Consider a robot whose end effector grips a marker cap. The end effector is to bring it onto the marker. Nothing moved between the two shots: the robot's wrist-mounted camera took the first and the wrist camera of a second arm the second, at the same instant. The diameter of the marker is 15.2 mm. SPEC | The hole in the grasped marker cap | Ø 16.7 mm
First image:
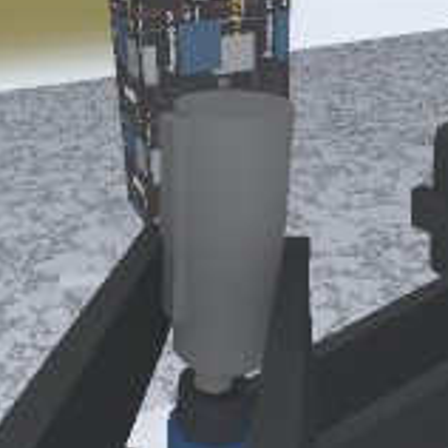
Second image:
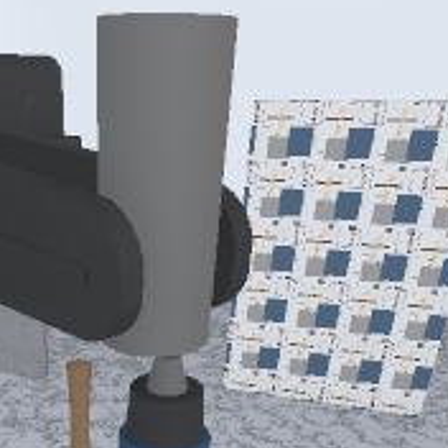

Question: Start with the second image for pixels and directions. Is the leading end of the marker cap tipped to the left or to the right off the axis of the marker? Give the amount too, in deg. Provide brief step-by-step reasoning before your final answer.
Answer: Leading end at (153, 336)
30 mm back along its center line: (161, 146)
If it were straight, that would be at (160, 146)
The difference has a component of 0.9 px to the right
At about 6.61 px/mm, that's 0.9 / 6.61 = 0.1 mm
Its rear end leans asin(0.1 / 30) = 0° that way
Final answer: 0°

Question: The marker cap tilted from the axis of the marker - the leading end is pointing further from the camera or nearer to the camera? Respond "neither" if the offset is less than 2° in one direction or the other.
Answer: neither

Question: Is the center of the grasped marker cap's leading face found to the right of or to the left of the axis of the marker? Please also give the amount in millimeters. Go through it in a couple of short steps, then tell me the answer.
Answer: Leading end at (153, 336), marker at (168, 354)
Gap along the axis ≈ 3.4 mm
Pushed straight on, it lands at (152, 354)
Its miss has a component of 16.0 px to the left
Scale that way ≈ 5.55 px/mm
Offset = 16.0 / 5.55 = 2.9 mm
Final answer: left, 2.9 mm
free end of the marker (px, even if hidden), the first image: (213, 353)
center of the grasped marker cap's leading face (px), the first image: (224, 345)
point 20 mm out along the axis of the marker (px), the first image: (216, 260)
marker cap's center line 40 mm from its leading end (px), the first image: (233, 138)
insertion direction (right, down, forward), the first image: [0.00, 0.92, 0.40]
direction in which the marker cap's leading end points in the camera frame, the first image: [-0.01, 0.92, 0.39]
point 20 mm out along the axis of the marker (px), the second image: (174, 239)
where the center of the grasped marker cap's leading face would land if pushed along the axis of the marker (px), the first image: (223, 361)

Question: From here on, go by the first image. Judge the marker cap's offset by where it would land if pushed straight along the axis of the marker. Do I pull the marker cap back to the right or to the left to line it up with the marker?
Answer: left

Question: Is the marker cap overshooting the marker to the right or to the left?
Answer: right
